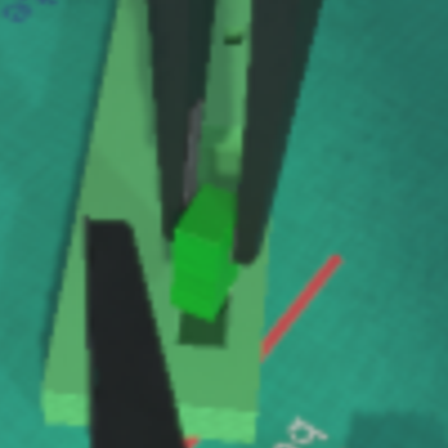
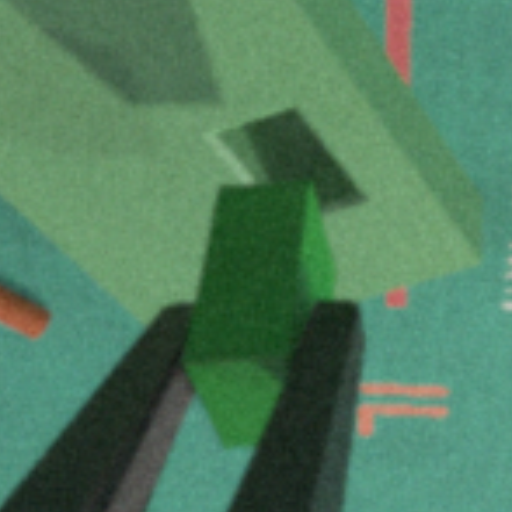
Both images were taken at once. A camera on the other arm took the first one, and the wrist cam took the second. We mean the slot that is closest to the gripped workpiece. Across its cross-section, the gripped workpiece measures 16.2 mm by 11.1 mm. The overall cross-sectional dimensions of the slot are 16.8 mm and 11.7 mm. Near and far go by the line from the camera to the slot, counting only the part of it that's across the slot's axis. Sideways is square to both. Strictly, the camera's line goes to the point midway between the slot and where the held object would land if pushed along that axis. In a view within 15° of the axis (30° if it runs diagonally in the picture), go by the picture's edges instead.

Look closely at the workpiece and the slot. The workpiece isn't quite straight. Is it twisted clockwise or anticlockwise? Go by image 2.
clockwise
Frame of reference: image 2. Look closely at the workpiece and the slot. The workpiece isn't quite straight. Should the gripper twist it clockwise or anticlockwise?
anticlockwise
